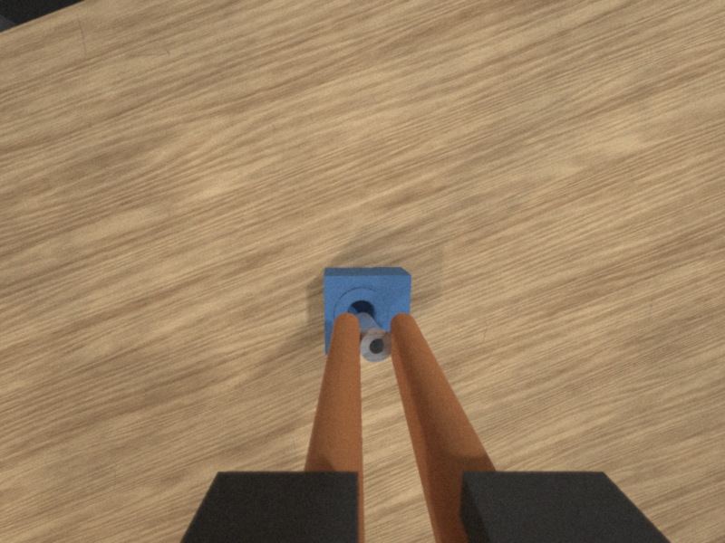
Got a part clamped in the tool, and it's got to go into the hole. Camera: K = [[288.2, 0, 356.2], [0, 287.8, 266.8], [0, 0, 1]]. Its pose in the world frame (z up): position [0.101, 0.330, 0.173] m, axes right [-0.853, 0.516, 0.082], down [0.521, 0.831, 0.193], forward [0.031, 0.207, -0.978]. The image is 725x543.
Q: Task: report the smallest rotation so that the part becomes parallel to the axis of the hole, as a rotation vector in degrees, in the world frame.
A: [5, 7, 0]
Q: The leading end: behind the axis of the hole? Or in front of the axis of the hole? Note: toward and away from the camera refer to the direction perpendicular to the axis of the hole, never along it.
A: Behind
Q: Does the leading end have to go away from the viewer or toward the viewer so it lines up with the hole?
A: Toward
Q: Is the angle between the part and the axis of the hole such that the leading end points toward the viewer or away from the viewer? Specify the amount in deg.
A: 3° toward
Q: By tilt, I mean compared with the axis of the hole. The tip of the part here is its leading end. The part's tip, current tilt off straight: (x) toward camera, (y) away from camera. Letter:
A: x
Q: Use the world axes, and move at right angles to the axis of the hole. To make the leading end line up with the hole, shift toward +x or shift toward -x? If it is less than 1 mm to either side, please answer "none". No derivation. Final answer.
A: -x
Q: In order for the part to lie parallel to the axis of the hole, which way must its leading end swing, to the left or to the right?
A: Right
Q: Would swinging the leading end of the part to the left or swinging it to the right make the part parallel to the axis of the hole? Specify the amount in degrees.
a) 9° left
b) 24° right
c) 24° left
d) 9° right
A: d
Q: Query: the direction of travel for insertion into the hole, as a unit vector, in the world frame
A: [0.00, 0.00, -1.00]
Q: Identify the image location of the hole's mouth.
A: [361, 314]
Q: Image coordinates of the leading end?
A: [362, 323]
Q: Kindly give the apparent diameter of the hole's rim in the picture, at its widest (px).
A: 28
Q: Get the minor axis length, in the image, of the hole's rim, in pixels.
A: 26
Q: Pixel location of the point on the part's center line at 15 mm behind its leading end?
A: [370, 335]
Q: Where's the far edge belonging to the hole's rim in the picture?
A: [364, 326]
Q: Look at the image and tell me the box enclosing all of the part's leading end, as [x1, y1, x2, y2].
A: [351, 312, 372, 333]
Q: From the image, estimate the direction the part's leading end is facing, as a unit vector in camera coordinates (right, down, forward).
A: [-0.24, -0.20, 0.95]
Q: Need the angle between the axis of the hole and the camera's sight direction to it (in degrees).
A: 21
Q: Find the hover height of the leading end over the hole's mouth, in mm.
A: 4.6
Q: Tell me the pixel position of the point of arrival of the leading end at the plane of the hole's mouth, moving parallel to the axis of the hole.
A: [361, 319]
